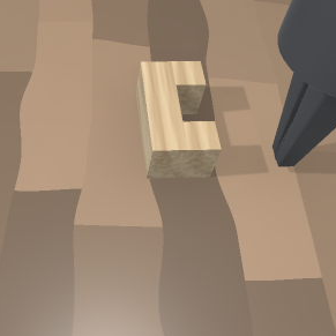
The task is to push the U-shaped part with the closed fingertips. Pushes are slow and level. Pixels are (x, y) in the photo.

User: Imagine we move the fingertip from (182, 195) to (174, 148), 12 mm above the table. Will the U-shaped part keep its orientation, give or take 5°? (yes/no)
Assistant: yes
